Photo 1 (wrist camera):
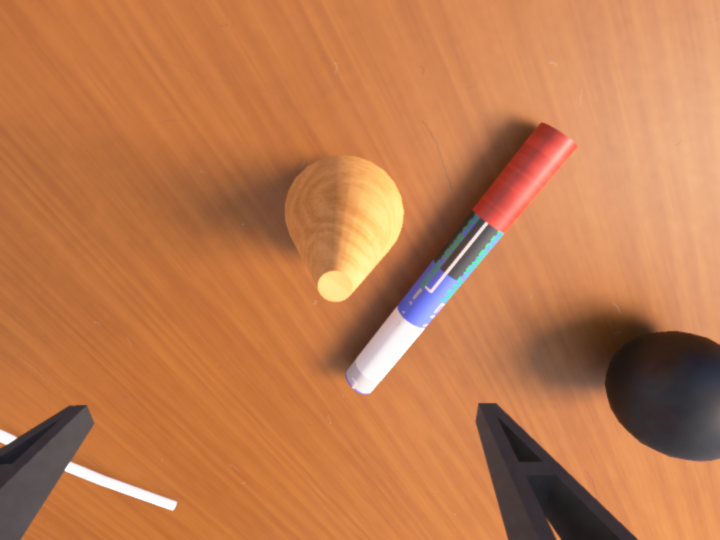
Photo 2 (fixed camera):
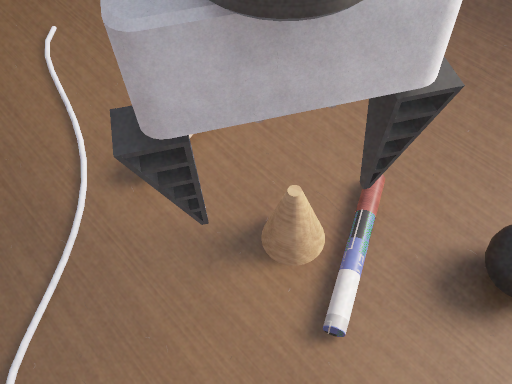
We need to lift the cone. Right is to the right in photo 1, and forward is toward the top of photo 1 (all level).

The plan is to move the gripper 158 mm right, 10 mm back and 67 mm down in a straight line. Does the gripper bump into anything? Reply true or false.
false
